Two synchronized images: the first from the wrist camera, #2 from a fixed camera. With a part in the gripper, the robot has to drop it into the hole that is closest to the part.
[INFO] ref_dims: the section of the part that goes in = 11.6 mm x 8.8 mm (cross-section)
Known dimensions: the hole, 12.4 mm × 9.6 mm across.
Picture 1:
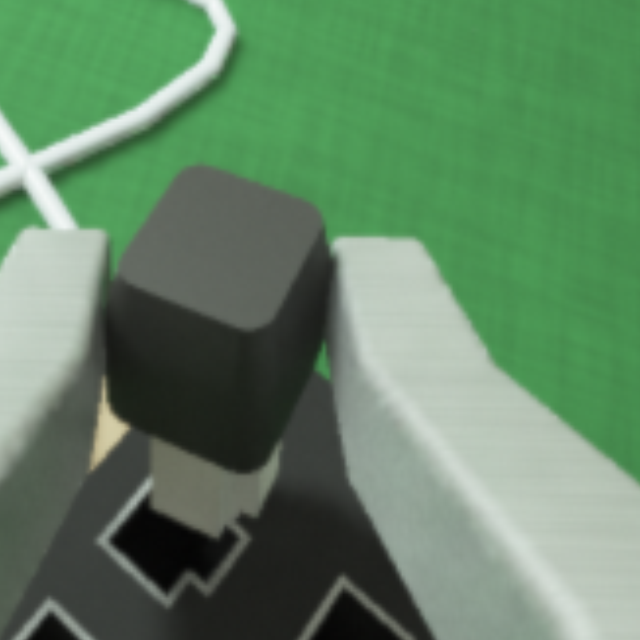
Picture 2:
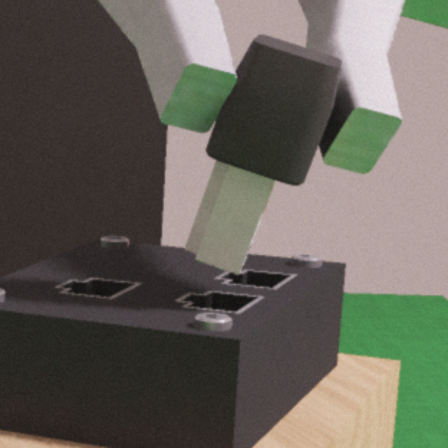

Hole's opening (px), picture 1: x=176, y=518
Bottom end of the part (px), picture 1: x=211, y=471
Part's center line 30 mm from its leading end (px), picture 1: x=221, y=258
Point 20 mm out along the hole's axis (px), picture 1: x=233, y=437
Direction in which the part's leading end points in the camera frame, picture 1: [-0.01, 0.77, 0.64]
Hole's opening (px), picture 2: x=223, y=302
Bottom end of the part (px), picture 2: x=221, y=259
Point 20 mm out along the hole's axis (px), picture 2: x=232, y=169
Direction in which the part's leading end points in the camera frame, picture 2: [-0.26, 0.90, 0.36]
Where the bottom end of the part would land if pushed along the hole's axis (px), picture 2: x=218, y=305
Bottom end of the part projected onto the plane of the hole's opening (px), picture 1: x=193, y=497

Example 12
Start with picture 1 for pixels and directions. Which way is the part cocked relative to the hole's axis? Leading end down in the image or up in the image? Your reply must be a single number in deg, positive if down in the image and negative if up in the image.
10

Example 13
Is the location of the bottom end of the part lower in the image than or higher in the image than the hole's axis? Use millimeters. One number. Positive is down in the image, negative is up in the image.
-2.1

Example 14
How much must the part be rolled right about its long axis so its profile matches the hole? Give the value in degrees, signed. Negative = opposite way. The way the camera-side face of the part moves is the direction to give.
-10

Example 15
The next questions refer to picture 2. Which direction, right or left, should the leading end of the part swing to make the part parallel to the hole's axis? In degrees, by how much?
Right, 16°

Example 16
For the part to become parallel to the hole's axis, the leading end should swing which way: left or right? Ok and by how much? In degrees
Right, 16°
